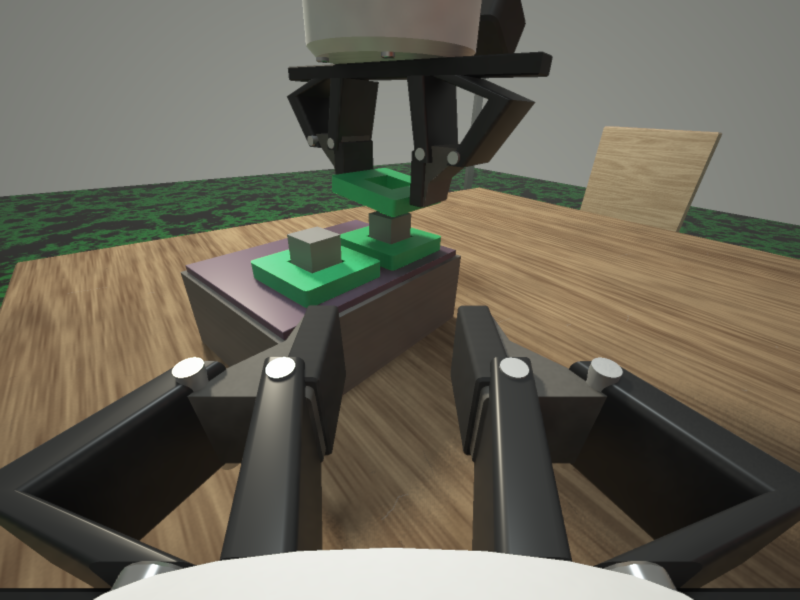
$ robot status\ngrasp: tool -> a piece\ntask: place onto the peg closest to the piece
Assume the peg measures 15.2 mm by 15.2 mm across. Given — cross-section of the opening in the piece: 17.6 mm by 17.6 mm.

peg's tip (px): x=390, y=213
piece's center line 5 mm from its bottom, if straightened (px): x=387, y=186
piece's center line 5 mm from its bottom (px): x=388, y=187

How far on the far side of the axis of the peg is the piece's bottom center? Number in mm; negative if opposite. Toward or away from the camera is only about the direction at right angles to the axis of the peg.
0.4

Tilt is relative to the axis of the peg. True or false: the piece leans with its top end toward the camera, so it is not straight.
True
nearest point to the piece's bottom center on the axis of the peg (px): x=390, y=197

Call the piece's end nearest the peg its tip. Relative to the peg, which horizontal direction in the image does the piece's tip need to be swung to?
Right

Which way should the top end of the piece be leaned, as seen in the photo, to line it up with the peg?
Left
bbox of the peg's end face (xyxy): [368, 207, 411, 219]

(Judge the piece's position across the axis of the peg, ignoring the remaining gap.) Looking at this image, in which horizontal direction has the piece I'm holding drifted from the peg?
To the left.
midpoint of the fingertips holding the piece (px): x=389, y=193
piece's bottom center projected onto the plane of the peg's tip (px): x=387, y=213
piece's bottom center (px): x=387, y=197
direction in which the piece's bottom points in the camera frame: [-0.13, 0.83, 0.55]
